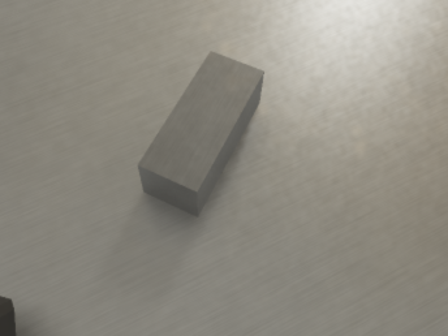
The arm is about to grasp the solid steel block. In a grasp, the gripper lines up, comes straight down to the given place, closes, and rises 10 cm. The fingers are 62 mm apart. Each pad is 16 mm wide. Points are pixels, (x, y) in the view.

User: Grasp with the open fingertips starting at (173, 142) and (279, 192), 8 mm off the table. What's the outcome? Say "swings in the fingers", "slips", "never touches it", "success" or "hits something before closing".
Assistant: hits something before closing
